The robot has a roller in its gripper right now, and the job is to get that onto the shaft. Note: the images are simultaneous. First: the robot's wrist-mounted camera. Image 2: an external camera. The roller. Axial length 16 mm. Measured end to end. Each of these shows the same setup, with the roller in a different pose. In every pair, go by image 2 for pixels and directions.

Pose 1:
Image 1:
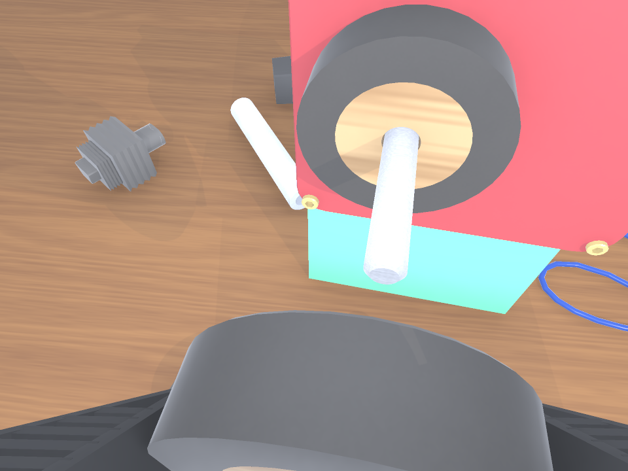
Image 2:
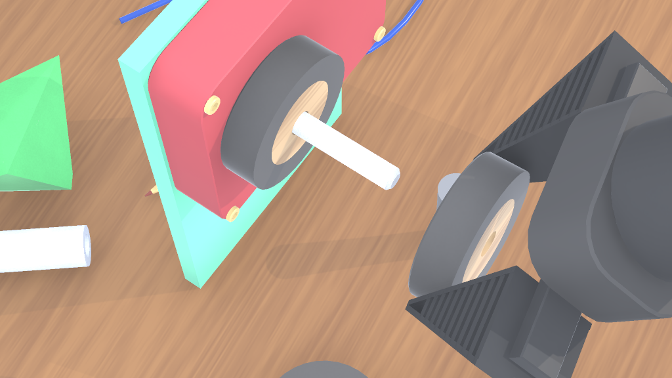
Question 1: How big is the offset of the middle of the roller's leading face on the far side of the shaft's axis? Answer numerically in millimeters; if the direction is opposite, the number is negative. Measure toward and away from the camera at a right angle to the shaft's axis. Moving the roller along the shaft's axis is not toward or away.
-1.5
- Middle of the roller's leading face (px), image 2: x=450, y=222
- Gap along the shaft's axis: 25.3 mm

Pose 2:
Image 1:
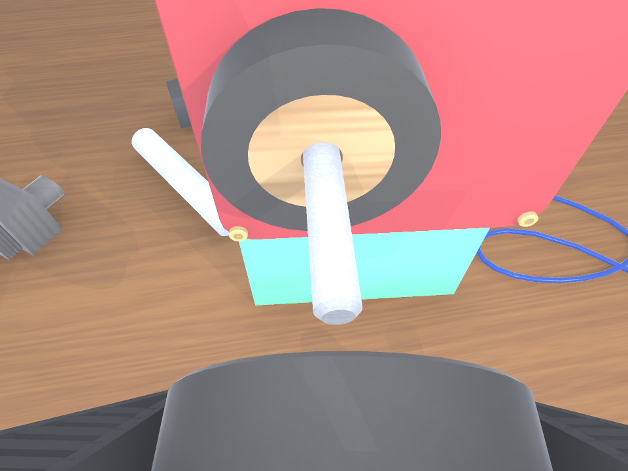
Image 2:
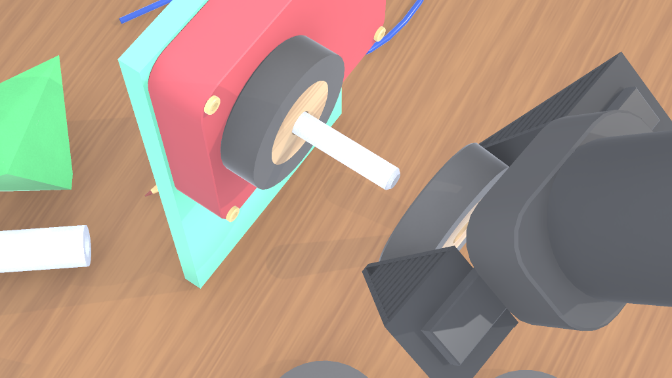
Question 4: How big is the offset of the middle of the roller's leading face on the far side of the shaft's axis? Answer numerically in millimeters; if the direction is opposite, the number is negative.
3.5
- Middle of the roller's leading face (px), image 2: x=427, y=205
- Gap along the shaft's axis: 14.1 mm
